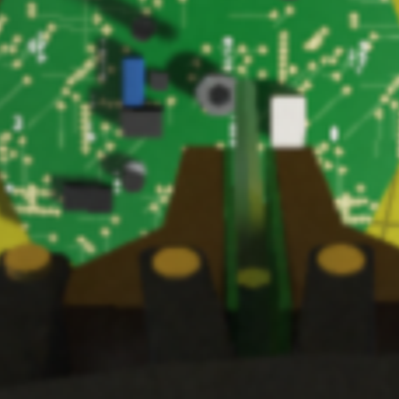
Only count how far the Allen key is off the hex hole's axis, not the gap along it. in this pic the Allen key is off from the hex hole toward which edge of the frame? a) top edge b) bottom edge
a
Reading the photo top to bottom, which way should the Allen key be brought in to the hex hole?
Toward the bottom
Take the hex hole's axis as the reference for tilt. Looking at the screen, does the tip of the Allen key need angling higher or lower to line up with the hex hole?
Lower
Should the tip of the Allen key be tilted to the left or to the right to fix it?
The tip should be tilted to the left.
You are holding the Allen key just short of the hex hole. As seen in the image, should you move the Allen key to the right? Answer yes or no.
No
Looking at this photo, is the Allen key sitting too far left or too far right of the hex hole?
It's sitting too far right.
